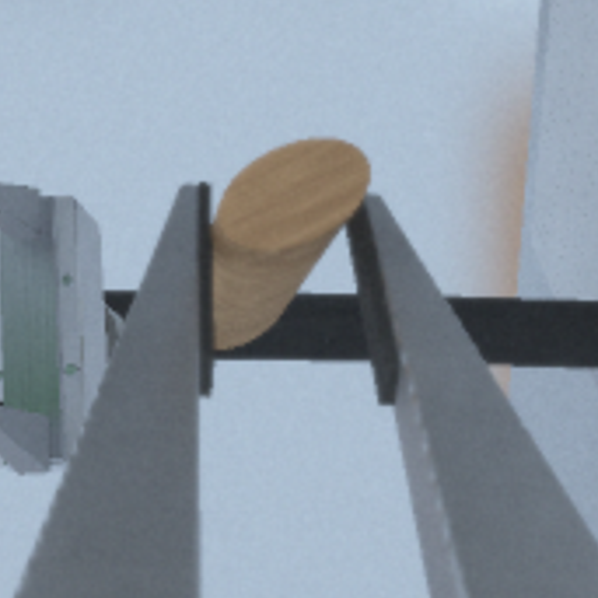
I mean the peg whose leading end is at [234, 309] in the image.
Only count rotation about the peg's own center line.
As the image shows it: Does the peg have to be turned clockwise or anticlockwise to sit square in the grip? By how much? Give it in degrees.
29.4 degrees clockwise
